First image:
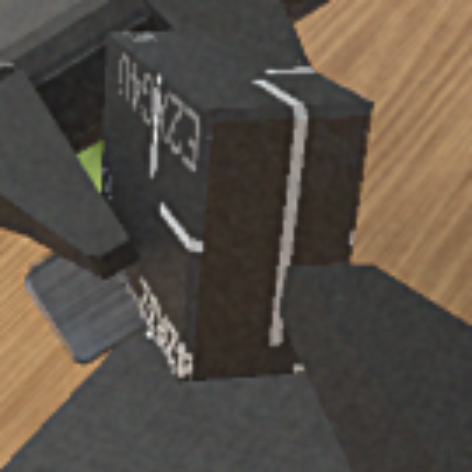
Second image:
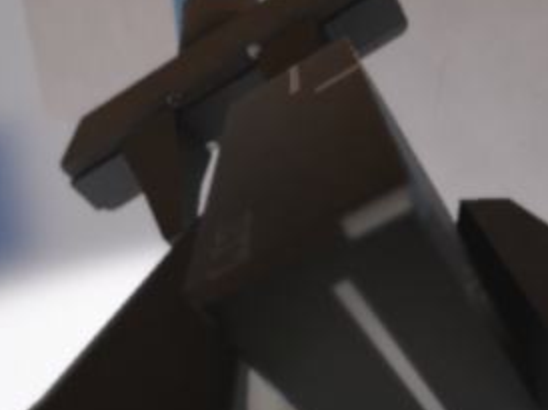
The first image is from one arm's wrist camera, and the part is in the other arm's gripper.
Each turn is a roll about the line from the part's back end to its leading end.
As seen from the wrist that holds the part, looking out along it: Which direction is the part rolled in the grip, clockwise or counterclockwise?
counterclockwise

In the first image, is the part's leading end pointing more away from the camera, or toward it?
toward
